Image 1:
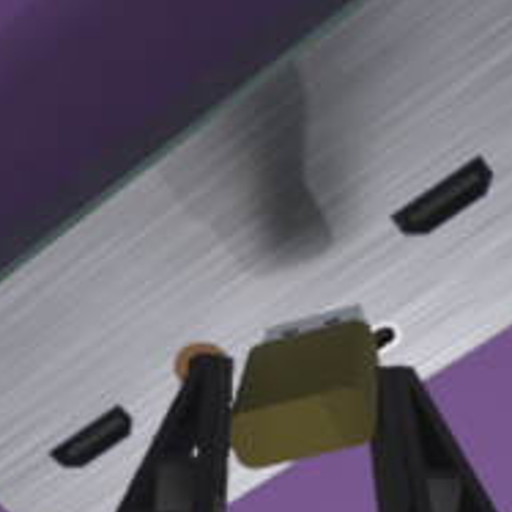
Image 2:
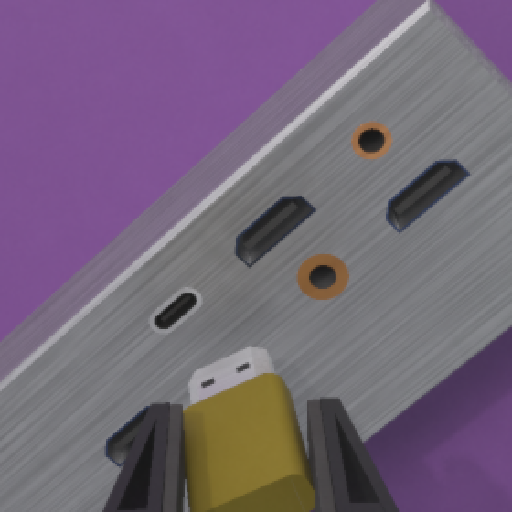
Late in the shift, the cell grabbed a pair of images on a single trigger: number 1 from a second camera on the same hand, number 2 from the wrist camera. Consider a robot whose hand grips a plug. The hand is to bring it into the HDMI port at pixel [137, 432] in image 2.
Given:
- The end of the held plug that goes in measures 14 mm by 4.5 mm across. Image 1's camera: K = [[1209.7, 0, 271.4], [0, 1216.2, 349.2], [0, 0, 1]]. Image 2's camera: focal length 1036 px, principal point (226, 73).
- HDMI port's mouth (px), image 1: (445, 200)
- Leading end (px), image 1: (318, 329)
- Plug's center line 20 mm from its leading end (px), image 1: (306, 392)
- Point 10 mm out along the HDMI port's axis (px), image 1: (454, 232)
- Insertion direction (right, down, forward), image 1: [0.00, -0.52, 0.85]
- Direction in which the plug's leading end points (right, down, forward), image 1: [0.11, -0.41, 0.90]
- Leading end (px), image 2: (227, 367)
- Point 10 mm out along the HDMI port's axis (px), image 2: (133, 471)
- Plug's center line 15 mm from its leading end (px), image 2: (240, 433)
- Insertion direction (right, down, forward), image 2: [0.00, -0.31, 0.95]
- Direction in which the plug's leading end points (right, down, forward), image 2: [-0.12, -0.41, 0.90]
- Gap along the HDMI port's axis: 7 mm
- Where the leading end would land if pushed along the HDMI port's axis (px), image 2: (227, 342)
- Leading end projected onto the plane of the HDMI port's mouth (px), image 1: (316, 304)
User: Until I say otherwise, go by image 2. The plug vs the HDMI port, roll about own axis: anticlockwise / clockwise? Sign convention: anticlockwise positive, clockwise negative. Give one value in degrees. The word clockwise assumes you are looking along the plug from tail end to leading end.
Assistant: -20
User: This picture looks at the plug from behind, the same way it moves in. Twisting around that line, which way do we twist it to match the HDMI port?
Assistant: Counterclockwise.
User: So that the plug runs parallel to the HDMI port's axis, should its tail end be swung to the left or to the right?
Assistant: Left
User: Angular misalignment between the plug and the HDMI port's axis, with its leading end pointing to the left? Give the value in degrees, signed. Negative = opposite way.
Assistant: +7
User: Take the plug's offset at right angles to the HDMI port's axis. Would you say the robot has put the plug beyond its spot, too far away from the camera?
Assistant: No
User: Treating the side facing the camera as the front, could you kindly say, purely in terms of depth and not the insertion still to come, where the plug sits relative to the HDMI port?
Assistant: In front of it
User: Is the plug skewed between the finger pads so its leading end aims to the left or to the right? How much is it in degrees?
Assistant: 7 degrees left
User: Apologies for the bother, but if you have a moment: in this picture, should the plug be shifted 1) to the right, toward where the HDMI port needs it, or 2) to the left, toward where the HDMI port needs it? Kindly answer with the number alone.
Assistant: 2
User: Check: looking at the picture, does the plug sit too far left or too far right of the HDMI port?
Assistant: Too far right
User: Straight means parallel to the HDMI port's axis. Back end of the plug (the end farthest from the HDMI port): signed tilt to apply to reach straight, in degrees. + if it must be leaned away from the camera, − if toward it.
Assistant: -6°
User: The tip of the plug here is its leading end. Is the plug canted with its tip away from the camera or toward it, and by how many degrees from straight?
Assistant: Tip toward the camera, 6°
